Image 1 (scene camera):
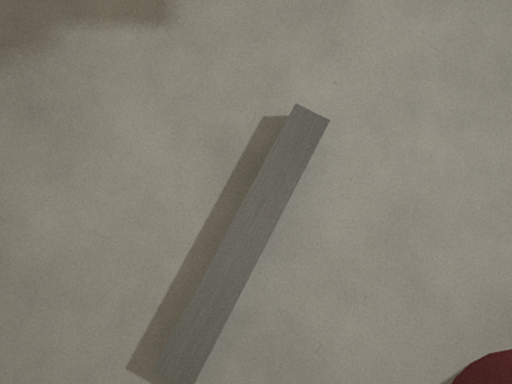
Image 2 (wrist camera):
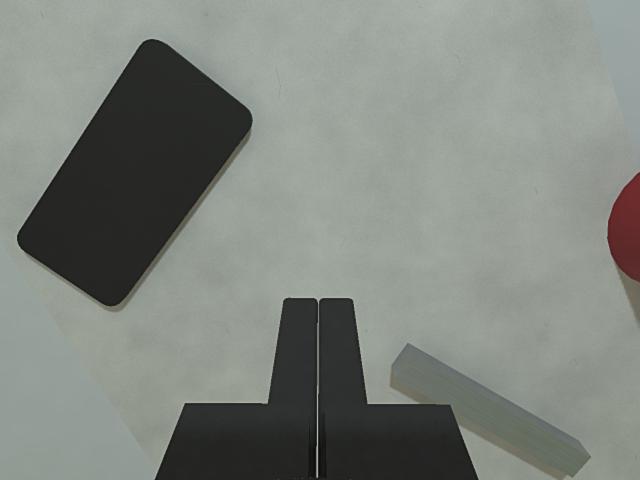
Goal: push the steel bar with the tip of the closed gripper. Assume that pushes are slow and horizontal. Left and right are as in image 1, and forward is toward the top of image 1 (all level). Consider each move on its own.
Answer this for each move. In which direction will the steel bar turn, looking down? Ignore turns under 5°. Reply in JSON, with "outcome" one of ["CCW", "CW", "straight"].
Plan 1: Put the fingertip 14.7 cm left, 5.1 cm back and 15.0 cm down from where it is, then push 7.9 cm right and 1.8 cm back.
{"outcome": "CW"}
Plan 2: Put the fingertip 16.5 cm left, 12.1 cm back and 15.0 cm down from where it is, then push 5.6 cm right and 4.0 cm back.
{"outcome": "CCW"}
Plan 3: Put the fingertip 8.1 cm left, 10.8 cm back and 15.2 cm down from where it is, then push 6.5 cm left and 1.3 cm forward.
{"outcome": "CCW"}
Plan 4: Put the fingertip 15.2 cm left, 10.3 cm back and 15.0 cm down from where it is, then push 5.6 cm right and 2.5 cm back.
{"outcome": "CCW"}
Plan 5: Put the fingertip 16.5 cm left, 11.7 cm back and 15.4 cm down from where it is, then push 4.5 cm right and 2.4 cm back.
{"outcome": "CCW"}
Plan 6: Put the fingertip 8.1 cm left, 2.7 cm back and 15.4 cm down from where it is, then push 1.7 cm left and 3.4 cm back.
{"outcome": "straight"}
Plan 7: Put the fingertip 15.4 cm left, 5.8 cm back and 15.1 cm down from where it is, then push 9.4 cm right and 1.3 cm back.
{"outcome": "CW"}
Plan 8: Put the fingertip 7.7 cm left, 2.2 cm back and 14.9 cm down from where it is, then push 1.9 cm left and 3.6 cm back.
{"outcome": "straight"}
